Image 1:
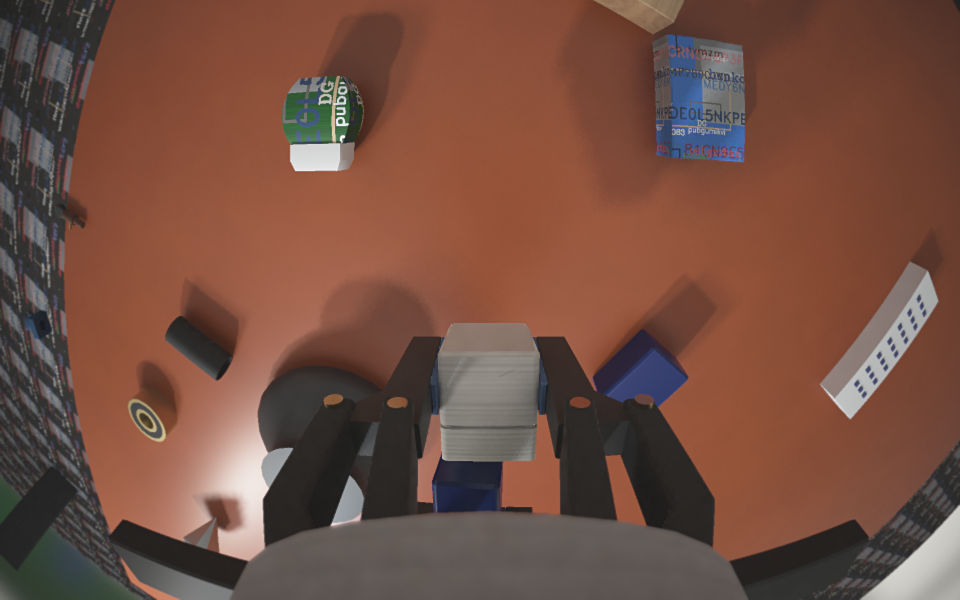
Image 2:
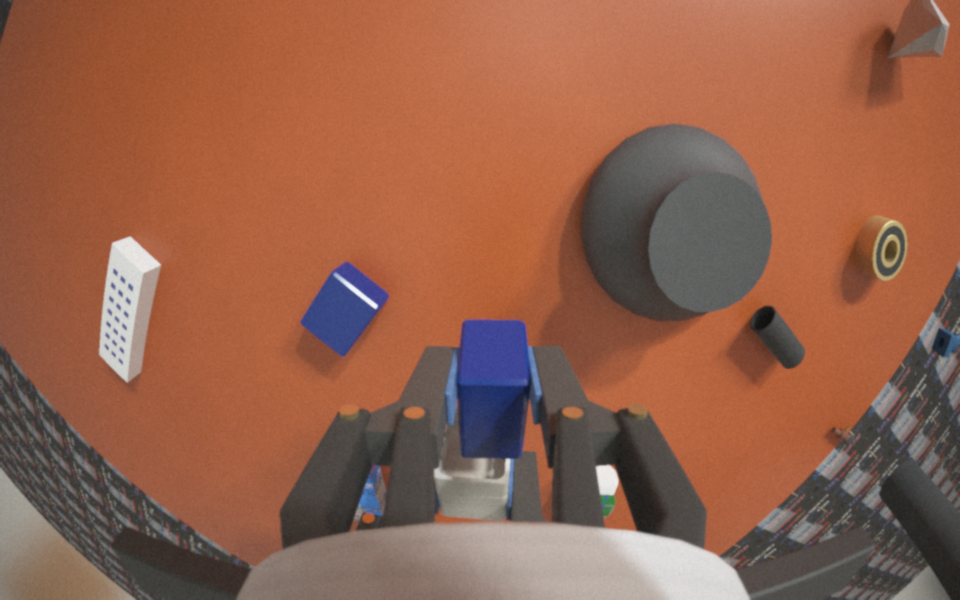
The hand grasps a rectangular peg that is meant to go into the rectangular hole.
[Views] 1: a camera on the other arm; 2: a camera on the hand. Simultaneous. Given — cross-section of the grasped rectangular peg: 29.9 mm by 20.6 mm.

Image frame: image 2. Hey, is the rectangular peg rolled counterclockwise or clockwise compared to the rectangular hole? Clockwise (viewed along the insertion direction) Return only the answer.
Counterclockwise
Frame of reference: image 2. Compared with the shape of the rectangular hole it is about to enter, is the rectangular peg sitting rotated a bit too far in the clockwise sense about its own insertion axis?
No
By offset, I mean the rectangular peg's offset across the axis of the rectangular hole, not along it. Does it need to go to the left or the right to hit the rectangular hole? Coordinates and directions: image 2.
left
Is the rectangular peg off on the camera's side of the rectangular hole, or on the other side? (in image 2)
the camera's side
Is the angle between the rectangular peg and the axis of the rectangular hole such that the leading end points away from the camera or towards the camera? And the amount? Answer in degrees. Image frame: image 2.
1° towards
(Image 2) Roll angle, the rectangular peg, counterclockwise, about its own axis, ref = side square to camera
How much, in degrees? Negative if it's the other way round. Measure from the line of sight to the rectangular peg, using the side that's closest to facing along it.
1
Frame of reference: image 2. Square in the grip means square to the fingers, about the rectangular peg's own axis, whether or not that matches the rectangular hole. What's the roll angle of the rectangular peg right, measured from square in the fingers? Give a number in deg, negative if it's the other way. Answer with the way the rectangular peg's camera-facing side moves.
0
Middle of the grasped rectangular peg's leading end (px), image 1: (470, 458)
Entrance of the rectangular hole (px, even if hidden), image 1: (488, 432)
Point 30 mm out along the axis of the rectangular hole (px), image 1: (488, 506)
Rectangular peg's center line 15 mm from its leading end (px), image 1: (470, 494)
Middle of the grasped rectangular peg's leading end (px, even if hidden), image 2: (491, 426)
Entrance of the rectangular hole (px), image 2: (475, 441)
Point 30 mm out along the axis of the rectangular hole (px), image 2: (473, 385)
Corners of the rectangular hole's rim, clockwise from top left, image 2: (450, 406), (509, 410), (504, 480), (437, 474)
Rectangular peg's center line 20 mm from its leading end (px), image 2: (492, 387)
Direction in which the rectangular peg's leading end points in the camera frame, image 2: [-0.02, 0.84, 0.55]
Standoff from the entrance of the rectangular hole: 9.7 mm
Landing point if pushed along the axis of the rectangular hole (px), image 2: (491, 442)
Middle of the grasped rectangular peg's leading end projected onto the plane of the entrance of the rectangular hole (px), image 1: (470, 432)
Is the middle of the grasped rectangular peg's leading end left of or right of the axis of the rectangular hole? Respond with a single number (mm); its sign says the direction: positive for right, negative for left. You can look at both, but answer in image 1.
-5.9
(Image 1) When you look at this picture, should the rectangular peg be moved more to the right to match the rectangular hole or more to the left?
right
